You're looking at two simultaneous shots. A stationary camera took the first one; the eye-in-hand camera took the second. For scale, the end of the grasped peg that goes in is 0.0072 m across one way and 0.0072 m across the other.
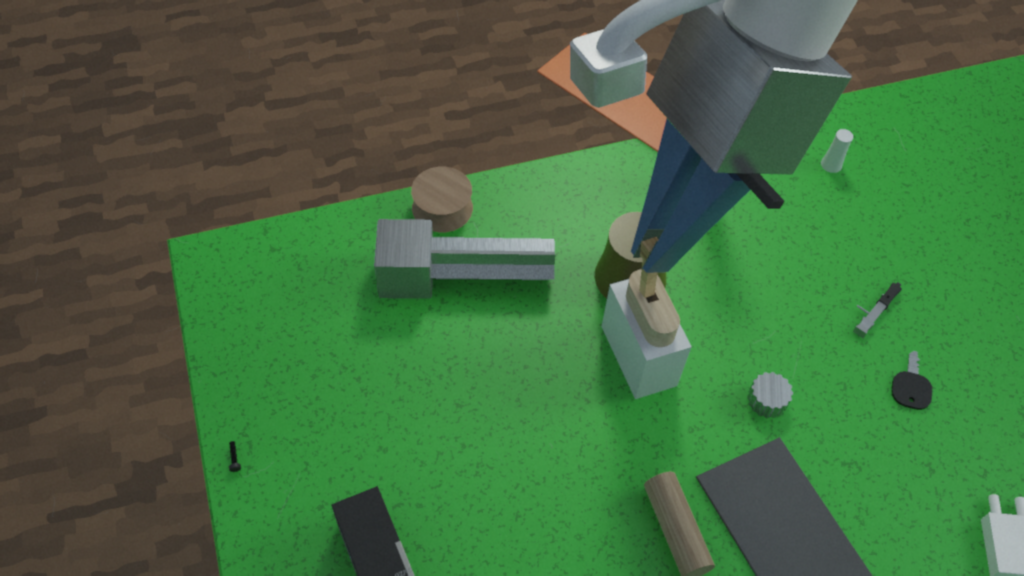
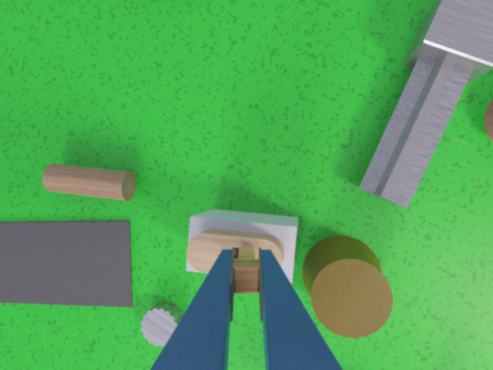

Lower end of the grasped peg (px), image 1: [646, 292]
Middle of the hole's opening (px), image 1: [651, 296]
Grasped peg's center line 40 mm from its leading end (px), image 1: [652, 247]
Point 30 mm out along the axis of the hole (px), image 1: [658, 270]
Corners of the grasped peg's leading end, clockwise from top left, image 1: [639, 290], [649, 286], [654, 294], [644, 297]
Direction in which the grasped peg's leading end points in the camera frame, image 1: [0.01, 0.67, 0.75]
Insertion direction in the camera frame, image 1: [-0.04, 0.54, 0.84]
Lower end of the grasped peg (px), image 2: [246, 253]
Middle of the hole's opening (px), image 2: [239, 255]
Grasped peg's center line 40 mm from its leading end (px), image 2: [246, 277]
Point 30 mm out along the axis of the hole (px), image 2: [226, 270]
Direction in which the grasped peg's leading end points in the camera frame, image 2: [0.00, -0.03, 1.00]
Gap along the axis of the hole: 0.8 mm
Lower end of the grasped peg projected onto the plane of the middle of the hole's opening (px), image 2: [246, 253]
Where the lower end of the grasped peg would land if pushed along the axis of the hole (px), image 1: [646, 293]

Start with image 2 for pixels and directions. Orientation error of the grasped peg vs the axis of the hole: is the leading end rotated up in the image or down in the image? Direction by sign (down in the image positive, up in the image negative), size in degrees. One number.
-1

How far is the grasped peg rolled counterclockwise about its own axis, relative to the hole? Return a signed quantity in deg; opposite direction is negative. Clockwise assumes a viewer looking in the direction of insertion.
+4

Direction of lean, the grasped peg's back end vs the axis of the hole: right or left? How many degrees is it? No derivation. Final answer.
Right, 10 degrees

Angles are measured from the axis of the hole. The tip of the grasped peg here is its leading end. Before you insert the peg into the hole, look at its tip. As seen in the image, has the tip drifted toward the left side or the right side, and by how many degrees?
The left side, 10 degrees

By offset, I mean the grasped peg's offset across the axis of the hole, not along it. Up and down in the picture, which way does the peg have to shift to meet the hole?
Down

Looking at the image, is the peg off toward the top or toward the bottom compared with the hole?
It's off toward the top of the image.

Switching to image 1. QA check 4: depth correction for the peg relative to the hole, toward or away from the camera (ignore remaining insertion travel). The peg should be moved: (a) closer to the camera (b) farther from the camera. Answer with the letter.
a

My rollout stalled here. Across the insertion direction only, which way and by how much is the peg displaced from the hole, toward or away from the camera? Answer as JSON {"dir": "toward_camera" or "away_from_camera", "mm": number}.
{"dir": "away_from_camera", "mm": 1.8}
